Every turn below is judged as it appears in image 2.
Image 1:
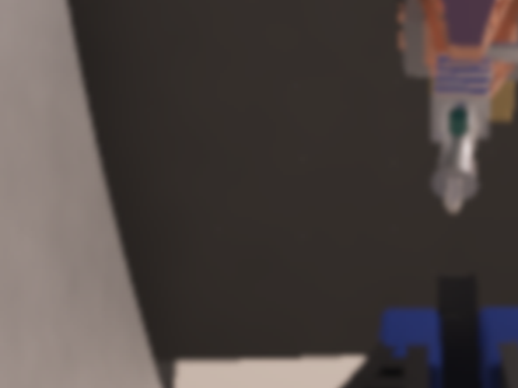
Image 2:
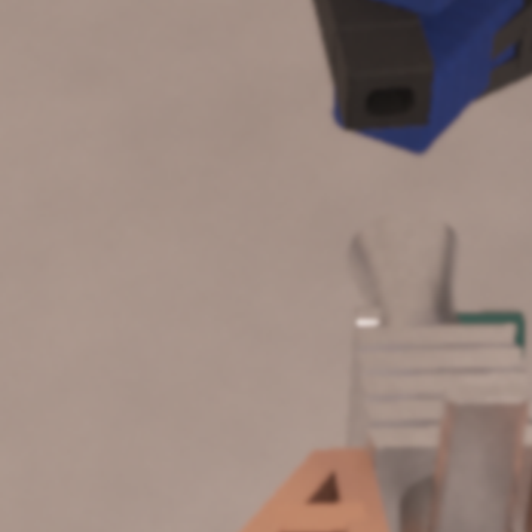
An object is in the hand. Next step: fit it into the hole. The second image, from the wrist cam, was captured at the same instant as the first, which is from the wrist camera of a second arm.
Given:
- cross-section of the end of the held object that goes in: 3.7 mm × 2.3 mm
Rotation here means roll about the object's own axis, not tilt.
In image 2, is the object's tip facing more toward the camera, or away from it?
away

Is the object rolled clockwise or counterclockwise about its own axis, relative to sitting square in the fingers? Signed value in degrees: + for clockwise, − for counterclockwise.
0
